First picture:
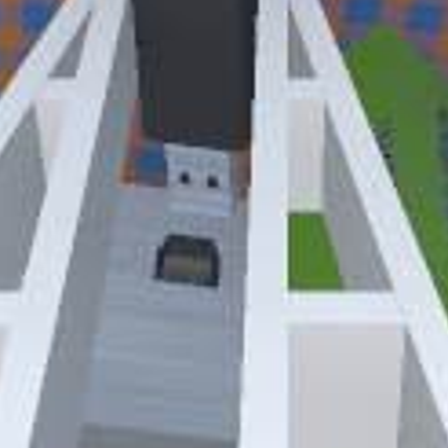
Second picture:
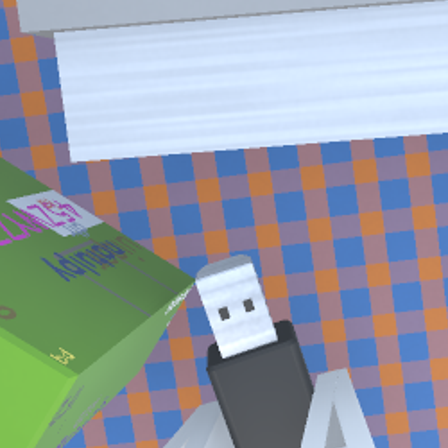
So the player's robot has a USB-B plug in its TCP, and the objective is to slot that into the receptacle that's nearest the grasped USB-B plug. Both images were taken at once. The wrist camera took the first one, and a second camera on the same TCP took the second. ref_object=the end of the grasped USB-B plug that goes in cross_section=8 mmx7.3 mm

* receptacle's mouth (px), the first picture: (188, 260)
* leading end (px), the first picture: (208, 195)
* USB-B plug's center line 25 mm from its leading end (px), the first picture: (200, 34)
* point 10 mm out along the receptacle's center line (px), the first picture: (198, 213)
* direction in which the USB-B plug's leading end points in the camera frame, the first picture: [-0.01, 0.84, 0.55]
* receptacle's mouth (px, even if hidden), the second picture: (217, 147)
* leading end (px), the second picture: (223, 265)
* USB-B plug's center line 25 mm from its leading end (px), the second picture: (277, 420)
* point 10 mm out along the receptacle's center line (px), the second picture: (225, 217)
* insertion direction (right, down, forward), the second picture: [-0.08, -0.98, -0.16]
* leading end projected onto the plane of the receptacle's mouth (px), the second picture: (210, 148)
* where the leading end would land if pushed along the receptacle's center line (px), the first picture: (190, 274)
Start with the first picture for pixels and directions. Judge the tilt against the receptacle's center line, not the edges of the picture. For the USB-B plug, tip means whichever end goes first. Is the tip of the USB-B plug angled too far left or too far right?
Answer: Too far right
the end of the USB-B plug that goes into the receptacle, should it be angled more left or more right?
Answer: left
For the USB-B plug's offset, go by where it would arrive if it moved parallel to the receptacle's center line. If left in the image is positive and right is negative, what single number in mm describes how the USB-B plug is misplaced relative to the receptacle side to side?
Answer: -0.7 mm
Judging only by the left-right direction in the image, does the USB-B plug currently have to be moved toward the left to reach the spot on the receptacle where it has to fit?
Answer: Yes
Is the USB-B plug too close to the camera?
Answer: Yes.
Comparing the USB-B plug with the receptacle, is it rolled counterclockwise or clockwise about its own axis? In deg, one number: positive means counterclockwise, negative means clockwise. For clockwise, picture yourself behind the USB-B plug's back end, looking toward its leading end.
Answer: -11
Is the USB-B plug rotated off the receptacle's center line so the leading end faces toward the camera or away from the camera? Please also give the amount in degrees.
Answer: toward, 6°
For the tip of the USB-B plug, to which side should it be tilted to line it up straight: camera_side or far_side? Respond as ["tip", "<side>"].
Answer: ["tip", "far_side"]
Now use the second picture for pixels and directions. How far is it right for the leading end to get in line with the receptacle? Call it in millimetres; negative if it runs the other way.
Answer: 1.0
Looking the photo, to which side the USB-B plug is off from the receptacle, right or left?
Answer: Left
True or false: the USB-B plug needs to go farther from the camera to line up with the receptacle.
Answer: True
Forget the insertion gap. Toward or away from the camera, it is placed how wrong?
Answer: Too much toward the camera
